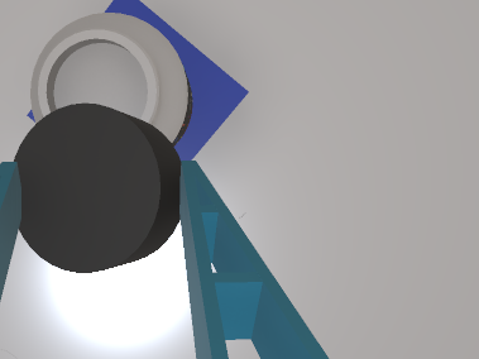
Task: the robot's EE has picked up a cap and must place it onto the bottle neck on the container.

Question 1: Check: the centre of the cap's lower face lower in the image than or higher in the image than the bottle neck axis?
Lower
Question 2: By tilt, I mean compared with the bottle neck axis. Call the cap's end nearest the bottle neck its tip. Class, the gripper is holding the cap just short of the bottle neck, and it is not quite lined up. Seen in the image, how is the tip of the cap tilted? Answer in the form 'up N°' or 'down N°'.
down 8°
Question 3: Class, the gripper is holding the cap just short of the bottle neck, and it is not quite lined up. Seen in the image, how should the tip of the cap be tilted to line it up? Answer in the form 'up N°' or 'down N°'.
up 8°
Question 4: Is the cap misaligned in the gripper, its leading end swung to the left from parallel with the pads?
No
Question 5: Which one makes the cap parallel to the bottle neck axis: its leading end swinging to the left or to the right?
Left
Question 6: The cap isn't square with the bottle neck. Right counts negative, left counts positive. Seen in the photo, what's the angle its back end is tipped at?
15°
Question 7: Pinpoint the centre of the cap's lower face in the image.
[115, 189]
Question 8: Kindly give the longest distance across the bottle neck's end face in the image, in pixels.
123 px
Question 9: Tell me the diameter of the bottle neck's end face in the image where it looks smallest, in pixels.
118 px
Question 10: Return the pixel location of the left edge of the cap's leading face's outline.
[51, 189]
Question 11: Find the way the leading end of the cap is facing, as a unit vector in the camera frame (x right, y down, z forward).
[0.36, 0.00, 0.93]
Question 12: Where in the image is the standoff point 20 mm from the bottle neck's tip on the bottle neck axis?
[82, 87]
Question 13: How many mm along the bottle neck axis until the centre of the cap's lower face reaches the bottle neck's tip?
Unclear when looking along the axis: roughly 0 to 19 mm. A side view would help.
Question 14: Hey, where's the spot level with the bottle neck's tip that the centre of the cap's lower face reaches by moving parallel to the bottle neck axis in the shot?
[119, 187]
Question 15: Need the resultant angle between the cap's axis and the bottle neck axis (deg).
17 degrees
